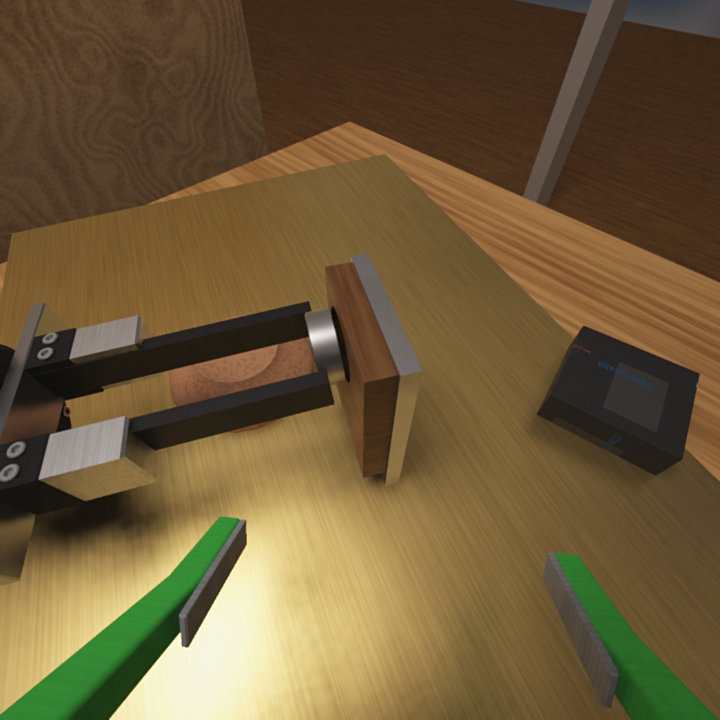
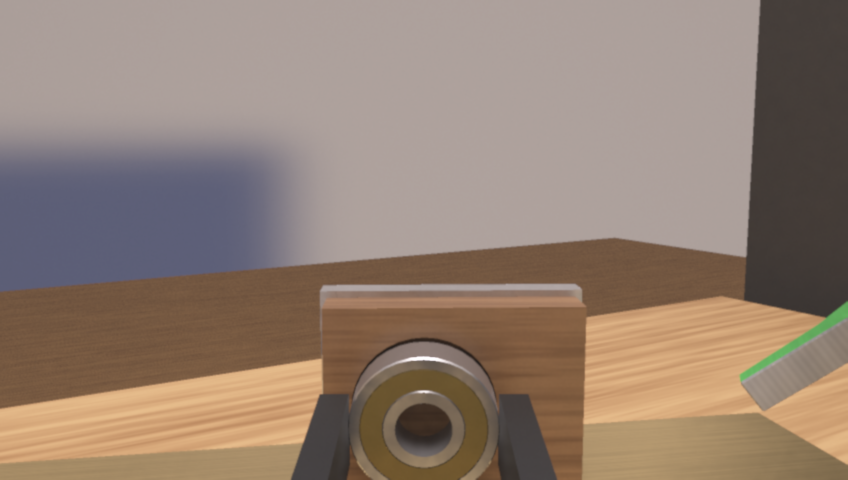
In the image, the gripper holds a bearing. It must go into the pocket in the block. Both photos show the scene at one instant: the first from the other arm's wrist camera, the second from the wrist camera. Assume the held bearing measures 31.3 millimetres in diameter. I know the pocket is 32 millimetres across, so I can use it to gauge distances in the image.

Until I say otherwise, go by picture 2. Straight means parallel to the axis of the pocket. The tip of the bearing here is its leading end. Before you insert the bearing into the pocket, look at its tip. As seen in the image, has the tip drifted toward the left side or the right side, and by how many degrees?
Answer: The right side, 2 degrees

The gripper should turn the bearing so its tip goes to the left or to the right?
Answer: So the tip goes to the left.

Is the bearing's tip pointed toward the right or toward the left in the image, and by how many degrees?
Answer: Toward the right, 2°

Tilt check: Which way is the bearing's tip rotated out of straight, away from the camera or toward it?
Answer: The tip is rotated 4° toward the camera.
